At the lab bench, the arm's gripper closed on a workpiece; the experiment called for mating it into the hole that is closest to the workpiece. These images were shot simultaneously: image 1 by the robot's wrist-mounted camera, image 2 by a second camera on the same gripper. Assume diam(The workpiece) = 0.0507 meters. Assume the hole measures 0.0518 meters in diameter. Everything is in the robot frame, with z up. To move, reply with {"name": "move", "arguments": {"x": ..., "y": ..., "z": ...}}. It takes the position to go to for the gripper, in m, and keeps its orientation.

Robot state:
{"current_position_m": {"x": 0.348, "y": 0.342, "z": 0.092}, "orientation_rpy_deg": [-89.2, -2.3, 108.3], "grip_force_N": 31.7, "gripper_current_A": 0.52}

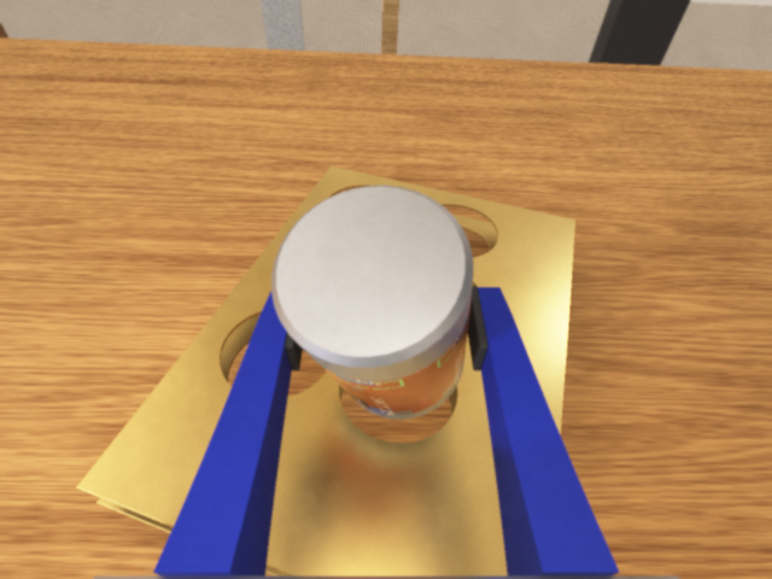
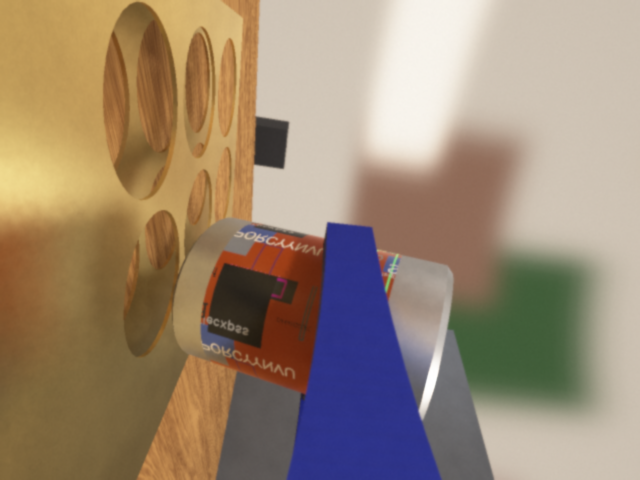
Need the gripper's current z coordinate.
0.092 m
